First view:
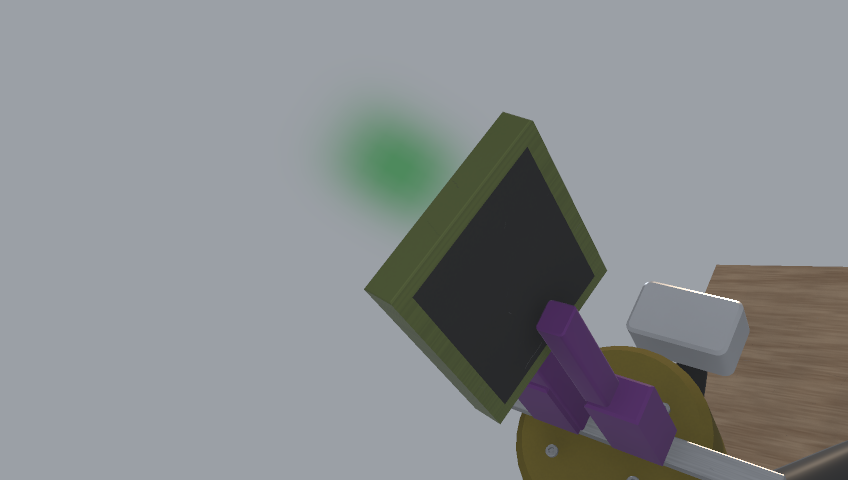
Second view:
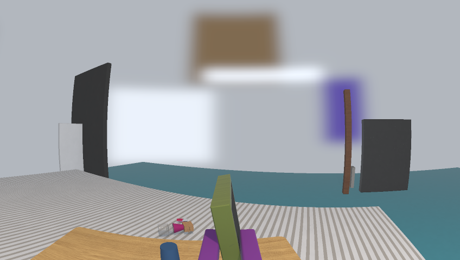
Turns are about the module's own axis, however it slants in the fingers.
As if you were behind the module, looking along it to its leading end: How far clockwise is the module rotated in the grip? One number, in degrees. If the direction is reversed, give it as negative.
-10
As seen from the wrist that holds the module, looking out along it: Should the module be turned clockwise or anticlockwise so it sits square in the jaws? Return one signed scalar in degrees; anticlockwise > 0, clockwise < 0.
-10
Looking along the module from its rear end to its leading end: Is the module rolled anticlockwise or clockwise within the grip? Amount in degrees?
10 deg anticlockwise
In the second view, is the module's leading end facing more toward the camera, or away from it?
away
